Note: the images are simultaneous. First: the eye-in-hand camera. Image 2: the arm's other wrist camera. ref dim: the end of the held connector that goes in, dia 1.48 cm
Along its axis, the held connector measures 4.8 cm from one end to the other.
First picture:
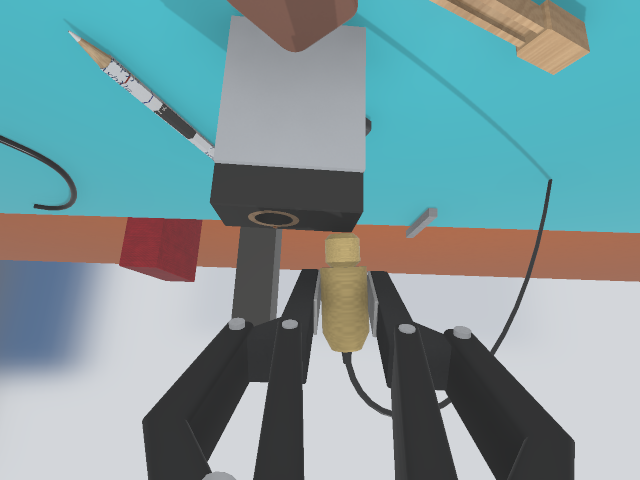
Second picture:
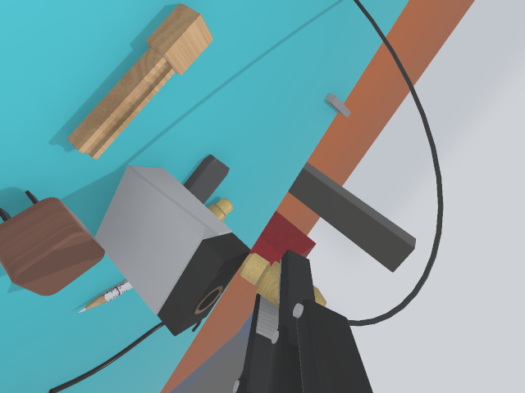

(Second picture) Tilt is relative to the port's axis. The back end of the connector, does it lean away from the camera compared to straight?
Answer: Yes
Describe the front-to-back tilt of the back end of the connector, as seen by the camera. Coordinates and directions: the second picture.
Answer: Leaning away from the camera
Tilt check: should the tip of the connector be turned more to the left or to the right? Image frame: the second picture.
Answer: right
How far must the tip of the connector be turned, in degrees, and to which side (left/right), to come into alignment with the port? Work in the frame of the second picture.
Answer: 10 degrees, right
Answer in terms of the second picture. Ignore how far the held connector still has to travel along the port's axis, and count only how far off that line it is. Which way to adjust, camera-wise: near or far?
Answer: Far.
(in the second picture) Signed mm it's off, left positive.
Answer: -28 mm
